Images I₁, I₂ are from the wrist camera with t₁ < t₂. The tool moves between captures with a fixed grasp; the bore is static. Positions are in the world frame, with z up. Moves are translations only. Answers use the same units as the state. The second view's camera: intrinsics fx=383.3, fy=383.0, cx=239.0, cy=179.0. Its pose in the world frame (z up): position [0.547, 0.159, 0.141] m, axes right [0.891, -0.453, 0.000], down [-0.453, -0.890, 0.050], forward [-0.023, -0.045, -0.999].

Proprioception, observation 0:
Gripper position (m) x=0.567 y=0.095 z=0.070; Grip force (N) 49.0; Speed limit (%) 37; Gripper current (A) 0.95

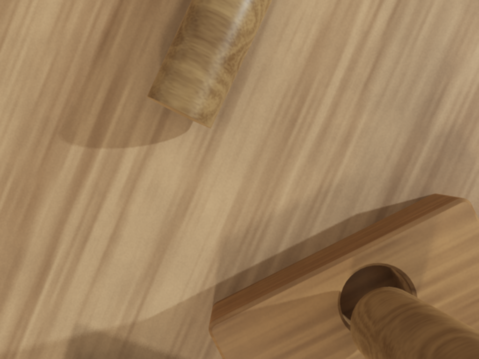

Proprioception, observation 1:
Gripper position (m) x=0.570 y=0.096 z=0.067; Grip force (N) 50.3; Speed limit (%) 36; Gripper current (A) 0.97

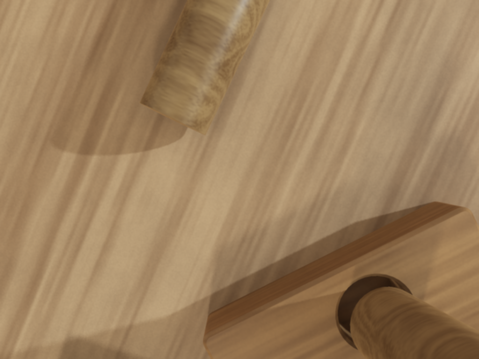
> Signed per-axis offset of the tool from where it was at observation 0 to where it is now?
x=0.003 y=0.001 z=-0.003
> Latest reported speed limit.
36%
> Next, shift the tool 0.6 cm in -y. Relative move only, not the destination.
x=0.000 y=-0.006 z=0.000
